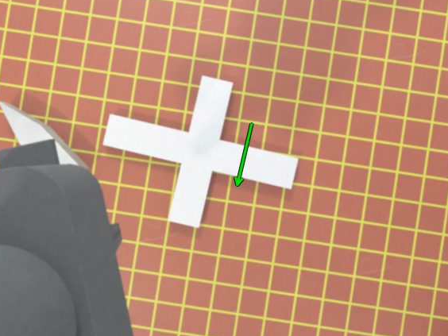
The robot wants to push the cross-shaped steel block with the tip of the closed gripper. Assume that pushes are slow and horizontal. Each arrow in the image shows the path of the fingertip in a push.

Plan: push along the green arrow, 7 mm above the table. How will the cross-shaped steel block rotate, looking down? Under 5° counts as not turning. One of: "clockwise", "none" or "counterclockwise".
clockwise
